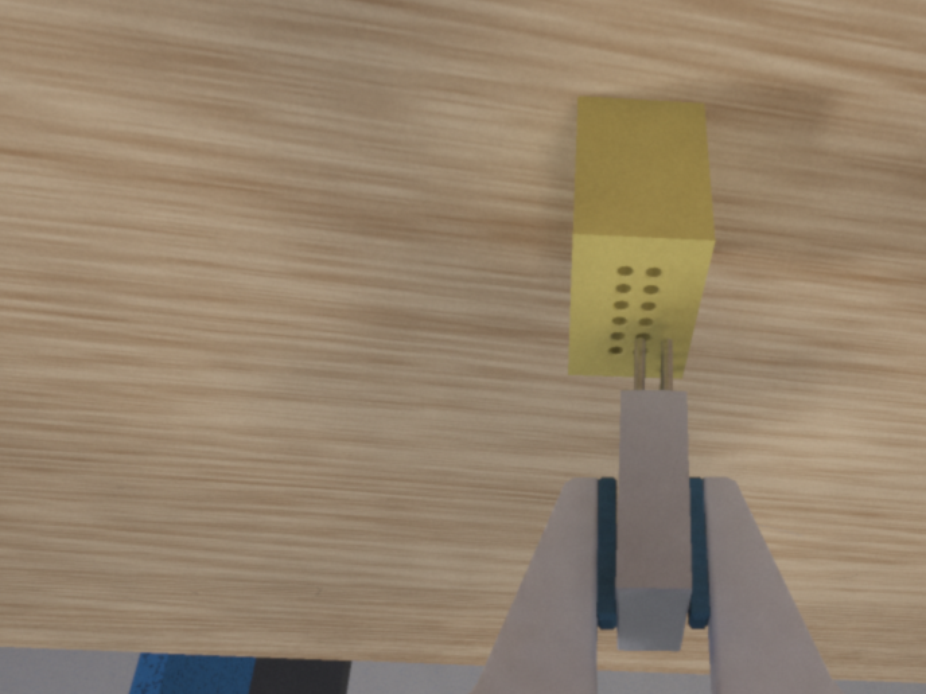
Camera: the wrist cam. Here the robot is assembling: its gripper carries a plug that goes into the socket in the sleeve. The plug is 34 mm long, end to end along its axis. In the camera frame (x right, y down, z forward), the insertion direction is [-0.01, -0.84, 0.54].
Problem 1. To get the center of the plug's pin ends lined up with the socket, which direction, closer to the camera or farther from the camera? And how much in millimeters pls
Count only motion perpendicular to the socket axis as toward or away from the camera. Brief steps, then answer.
Tip at [651, 378], socket at [633, 314]
Gap along the axis ≈ 4.6 mm
Pushed straight in, it lands at [651, 350]
Its miss has a component of 35.8 px farther from the camera
Scale that way ≈ 4.24 px/mm
Offset = 35.8 / 4.24 = 8.4 mm
Answer: Closer, 8.4 mm
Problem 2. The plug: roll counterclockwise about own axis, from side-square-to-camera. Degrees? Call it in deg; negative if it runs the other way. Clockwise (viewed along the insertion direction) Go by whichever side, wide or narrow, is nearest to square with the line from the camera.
-1
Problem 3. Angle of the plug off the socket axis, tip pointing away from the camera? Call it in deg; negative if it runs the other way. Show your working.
Tip at [651, 378]
30 mm back along its center line: [651, 591]
If it were straight, that would be at [657, 593]
The difference has a component of 1.5 px closer to the camera
At about 2.79 px/mm, that's 1.5 / 2.79 = 0.5 mm
Its back end leans asin(0.5 / 30) = 1° that way, so its tip points farther from the camera
Answer: 1
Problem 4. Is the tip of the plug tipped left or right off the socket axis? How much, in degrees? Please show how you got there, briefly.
Tip at [651, 378]
30 mm back along its center line: [651, 591]
If it were straight, that would be at [657, 593]
The difference has a component of 5.8 px left
At about 8.48 px/mm, that's 5.8 / 8.48 = 0.7 mm
Its back end leans asin(0.7 / 30) = 1° that way, so its tip points right
Answer: Right, 1 degree
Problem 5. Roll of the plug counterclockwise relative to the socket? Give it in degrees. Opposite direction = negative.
4
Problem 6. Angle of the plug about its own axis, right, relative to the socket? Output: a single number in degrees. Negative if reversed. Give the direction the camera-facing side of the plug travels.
-4
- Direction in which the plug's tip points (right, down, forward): [0.01, -0.83, 0.56]
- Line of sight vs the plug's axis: 57 degrees
